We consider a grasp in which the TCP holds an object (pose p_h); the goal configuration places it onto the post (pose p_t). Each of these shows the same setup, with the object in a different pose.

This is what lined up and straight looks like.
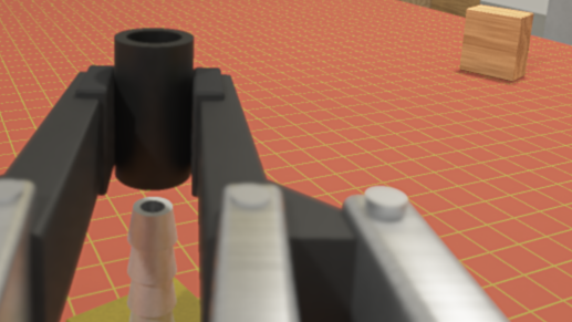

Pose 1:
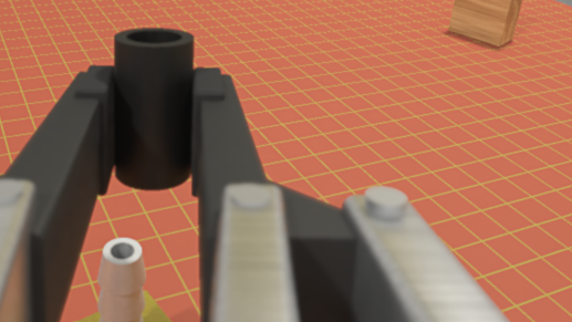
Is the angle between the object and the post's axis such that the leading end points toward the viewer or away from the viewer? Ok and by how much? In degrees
9° toward
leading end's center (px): (153, 173)
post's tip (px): (122, 250)
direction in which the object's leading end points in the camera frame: [-0.02, 0.97, 0.22]
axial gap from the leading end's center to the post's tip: 18.5 mm

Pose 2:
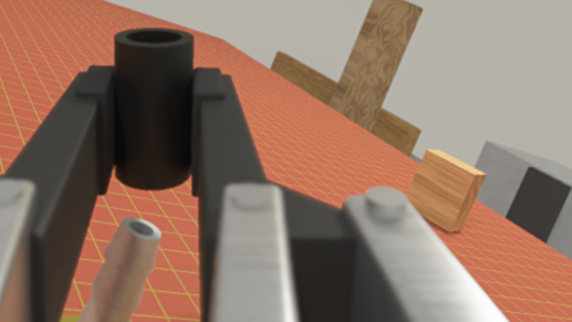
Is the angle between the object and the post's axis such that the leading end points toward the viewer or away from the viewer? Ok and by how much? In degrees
8° away
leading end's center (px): (153, 173)
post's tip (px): (141, 228)
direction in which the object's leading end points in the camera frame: [-0.02, 0.97, 0.22]
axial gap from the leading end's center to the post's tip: 8.9 mm

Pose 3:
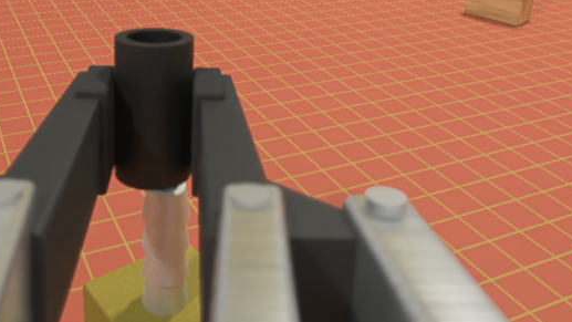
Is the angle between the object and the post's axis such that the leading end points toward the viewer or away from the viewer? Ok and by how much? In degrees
7° toward
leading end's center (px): (153, 173)
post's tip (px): (166, 185)
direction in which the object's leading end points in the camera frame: [-0.02, 0.97, 0.22]
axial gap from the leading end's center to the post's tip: 5.1 mm

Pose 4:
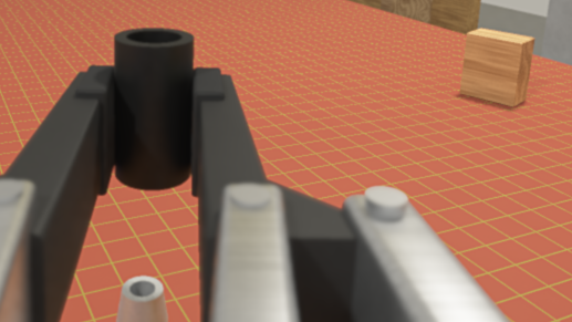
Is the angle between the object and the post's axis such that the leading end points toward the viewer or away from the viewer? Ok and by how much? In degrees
0°
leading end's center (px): (153, 173)
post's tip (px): (142, 288)
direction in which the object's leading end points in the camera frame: [-0.02, 0.97, 0.22]
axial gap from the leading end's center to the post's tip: 20.5 mm
